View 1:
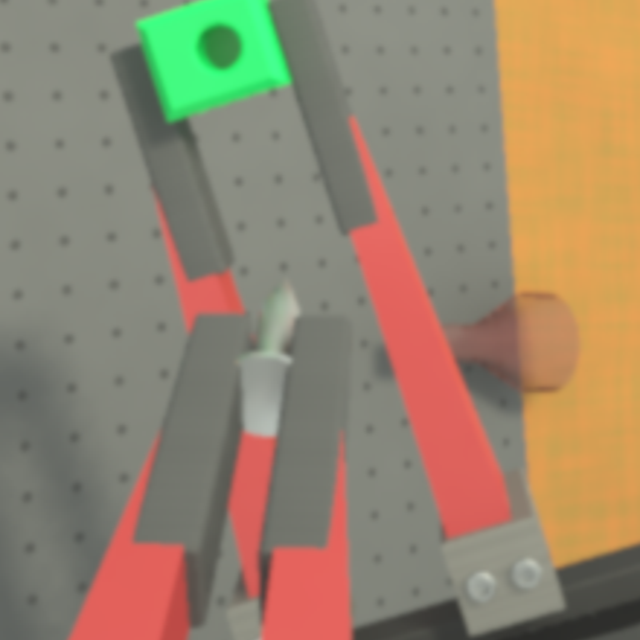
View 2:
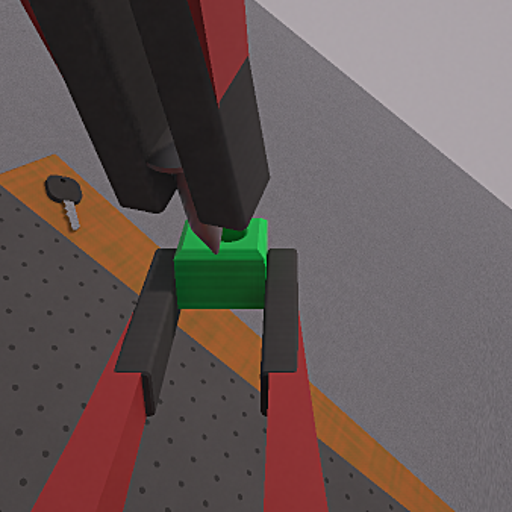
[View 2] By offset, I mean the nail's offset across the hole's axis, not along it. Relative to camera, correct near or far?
Far

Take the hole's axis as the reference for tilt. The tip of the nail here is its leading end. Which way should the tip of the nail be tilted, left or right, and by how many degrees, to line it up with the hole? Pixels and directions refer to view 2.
Left, 8 degrees

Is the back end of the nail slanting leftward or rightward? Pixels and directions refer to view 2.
It slants leftward.

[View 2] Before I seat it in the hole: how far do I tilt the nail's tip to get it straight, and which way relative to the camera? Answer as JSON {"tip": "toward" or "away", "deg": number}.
{"tip": "toward", "deg": 19}

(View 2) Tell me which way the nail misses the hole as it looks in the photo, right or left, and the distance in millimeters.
Left, 2.9 millimeters
